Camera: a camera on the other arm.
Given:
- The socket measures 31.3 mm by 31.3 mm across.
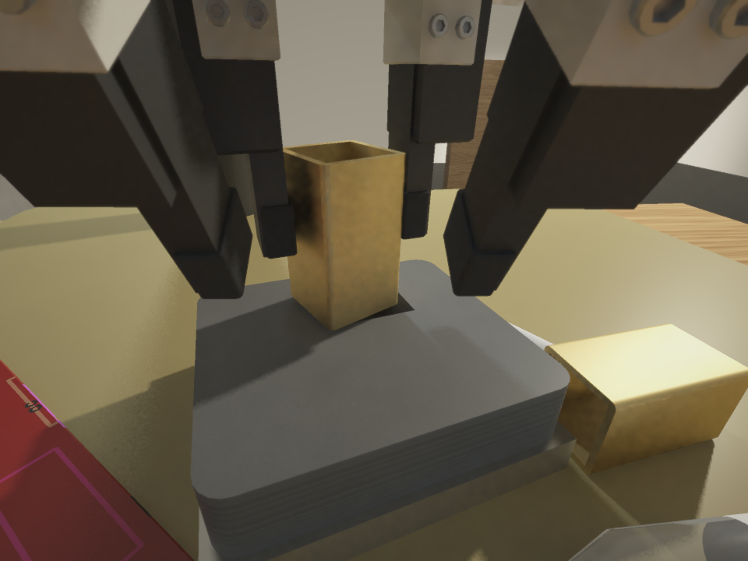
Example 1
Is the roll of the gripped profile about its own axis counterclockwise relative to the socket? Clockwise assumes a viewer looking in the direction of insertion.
yes
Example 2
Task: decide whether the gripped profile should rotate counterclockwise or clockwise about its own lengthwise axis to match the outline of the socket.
clockwise
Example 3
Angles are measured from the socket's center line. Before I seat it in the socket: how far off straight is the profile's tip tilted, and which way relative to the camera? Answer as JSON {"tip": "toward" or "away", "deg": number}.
{"tip": "away", "deg": 2}
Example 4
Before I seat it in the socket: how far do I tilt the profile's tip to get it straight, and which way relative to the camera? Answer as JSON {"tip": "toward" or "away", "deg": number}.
{"tip": "toward", "deg": 2}
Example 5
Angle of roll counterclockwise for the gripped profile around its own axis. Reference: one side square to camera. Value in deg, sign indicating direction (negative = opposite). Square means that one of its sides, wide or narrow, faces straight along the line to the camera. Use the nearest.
33
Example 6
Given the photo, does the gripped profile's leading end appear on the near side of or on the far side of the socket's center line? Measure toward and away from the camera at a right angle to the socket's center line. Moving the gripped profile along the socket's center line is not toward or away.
near side
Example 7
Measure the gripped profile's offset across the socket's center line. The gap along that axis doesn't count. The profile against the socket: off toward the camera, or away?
toward the camera
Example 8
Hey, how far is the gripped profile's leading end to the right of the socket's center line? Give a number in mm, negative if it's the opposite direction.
-6.4
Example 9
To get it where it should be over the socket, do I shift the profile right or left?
right
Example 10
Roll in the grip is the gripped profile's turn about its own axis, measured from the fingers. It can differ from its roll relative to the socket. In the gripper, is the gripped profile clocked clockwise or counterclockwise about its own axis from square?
counterclockwise
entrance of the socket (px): (360, 297)
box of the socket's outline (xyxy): [311, 274, 414, 327]
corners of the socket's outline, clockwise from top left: (311, 286), (382, 274), (414, 310), (332, 327)
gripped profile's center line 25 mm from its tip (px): (342, 236)
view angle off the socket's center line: 60°
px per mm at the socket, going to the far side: 1.3
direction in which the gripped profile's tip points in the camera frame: [-0.02, 0.87, 0.49]
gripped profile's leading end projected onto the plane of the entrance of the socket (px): (343, 302)
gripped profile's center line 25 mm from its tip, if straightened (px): (342, 235)
